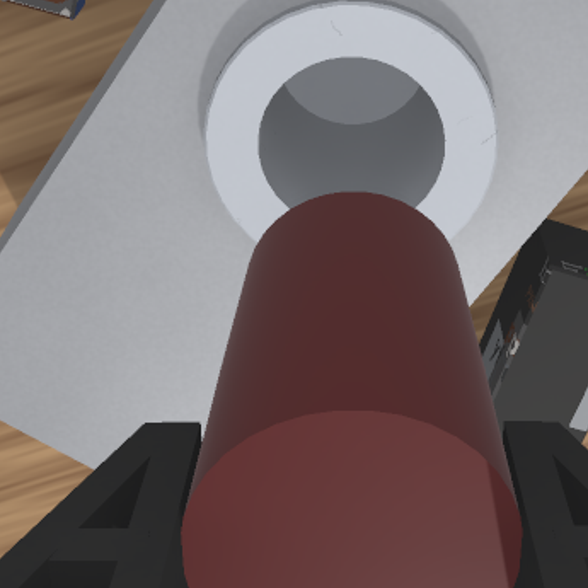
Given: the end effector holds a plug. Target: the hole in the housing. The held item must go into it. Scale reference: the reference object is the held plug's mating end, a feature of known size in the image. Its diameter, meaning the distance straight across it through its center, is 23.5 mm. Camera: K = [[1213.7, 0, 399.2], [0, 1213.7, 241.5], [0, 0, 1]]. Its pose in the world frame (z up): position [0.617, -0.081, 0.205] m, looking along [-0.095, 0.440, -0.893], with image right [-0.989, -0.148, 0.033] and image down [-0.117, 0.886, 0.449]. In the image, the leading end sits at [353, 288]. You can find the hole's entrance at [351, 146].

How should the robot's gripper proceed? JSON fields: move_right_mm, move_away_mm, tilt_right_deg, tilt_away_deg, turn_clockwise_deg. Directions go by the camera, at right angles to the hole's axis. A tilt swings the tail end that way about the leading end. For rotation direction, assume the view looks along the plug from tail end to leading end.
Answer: {"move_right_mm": -0.3, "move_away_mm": -0.1, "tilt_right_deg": 0, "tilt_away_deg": 0, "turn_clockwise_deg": 0}
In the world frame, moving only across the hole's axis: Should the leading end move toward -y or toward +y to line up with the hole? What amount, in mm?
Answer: 0.0 mm
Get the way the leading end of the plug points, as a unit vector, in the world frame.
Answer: [0.00, 0.00, -1.00]
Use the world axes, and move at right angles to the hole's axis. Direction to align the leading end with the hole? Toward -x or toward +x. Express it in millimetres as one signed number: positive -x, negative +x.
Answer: -0.3
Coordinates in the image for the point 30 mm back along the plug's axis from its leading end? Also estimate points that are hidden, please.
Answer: [352, 473]
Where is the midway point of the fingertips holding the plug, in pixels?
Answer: [352, 458]
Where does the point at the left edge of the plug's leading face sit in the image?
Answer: [246, 288]
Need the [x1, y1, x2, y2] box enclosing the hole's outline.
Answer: [258, 56, 445, 230]
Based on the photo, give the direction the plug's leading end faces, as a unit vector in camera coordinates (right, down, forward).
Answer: [-0.03, -0.45, 0.89]
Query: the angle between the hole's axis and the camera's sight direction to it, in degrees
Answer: 22.2°
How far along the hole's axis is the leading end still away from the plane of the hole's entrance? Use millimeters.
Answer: 37.7 mm
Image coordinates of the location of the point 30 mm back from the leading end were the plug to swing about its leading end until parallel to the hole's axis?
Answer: [353, 472]
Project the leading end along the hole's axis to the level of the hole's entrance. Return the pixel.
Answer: [353, 147]
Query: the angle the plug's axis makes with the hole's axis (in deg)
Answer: 0.3°
